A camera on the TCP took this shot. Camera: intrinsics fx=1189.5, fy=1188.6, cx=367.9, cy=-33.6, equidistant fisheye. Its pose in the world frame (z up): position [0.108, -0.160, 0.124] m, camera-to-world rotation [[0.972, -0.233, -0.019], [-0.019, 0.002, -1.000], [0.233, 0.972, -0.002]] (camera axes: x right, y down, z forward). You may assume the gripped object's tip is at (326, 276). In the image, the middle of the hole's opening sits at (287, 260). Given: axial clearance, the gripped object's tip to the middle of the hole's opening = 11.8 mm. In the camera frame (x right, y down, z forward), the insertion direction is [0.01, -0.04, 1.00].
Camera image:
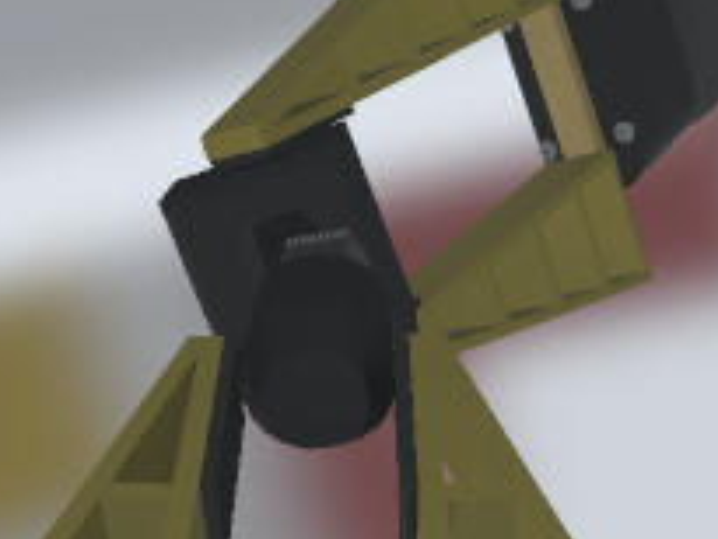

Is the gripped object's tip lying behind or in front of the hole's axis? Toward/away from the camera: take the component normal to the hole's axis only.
In front

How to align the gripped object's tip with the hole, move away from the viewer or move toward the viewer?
Away

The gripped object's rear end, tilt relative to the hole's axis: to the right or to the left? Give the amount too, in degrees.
Right, 1.2°

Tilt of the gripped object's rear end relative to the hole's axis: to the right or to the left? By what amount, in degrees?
Right, 1.2°

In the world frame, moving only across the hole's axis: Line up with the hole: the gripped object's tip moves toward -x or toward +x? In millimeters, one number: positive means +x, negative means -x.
-7

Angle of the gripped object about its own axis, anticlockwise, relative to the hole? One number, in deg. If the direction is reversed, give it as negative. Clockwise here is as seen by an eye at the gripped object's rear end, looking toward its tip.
-9.5

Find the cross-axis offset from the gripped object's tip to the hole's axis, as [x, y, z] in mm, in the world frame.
[-6.5, 0.0, -0.5]

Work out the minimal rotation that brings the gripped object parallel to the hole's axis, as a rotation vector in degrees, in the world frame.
[-2, 0, 0]

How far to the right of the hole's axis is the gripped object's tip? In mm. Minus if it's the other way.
+6

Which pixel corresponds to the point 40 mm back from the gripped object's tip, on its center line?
(315, 392)

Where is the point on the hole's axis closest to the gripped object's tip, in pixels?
(281, 283)

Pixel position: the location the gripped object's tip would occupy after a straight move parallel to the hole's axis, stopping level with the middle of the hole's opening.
(329, 253)

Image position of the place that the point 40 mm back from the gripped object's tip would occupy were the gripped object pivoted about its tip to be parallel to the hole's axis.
(310, 381)
